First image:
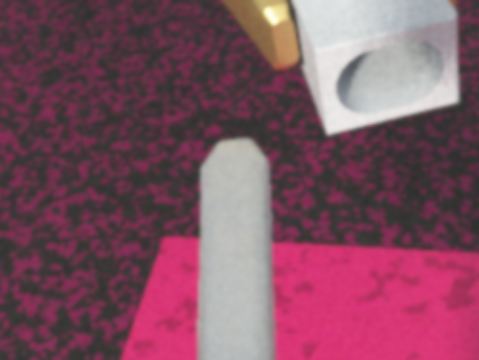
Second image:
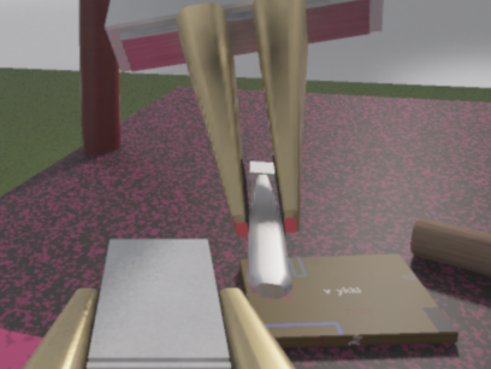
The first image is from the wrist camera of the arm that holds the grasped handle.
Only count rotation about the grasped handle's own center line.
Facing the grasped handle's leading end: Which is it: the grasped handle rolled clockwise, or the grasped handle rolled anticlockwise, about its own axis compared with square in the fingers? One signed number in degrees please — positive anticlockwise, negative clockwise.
-11
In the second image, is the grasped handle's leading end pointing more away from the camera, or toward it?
Toward
